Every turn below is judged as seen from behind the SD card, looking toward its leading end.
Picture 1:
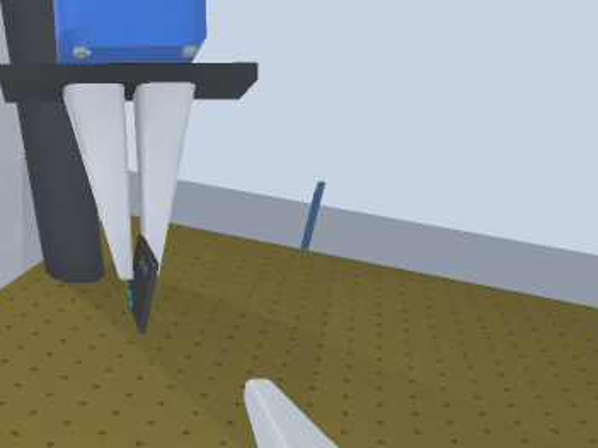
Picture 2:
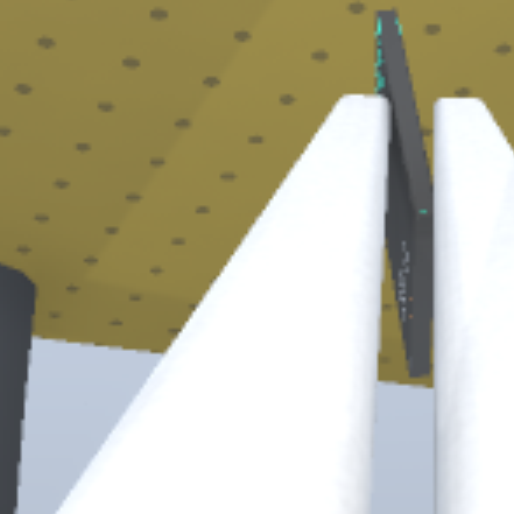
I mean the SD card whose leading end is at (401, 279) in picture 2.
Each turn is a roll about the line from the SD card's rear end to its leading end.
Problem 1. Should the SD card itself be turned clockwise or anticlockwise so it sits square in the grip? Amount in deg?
Clockwise, 10°
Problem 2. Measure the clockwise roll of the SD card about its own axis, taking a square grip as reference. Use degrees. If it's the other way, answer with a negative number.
-10
